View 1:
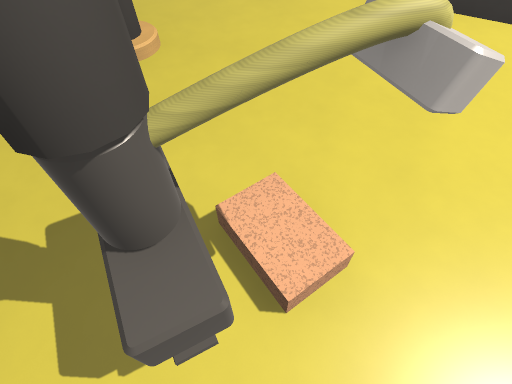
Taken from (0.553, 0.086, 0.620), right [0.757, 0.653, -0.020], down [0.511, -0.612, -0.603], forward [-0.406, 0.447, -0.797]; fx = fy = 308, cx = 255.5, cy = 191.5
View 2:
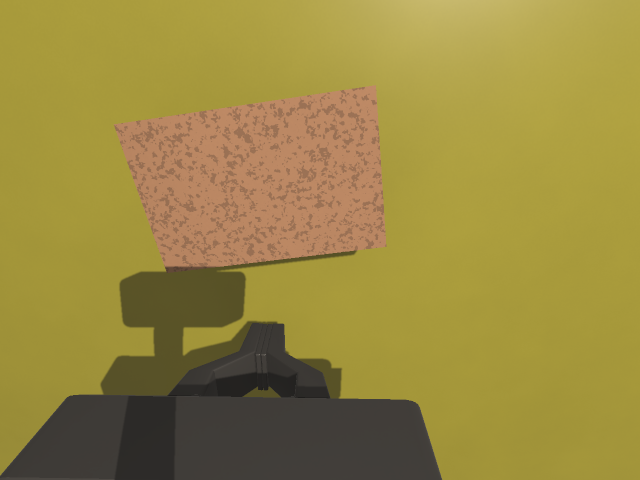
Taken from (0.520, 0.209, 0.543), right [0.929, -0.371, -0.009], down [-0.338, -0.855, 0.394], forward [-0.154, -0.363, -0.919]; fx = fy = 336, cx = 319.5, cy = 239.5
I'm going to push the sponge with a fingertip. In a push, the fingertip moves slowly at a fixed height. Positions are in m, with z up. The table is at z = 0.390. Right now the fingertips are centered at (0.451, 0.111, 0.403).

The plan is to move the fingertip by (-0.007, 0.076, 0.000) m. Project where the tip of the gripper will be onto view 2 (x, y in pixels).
(181, 216)

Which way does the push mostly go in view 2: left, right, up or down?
up

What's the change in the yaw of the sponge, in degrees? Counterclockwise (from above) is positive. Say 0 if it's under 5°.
-29
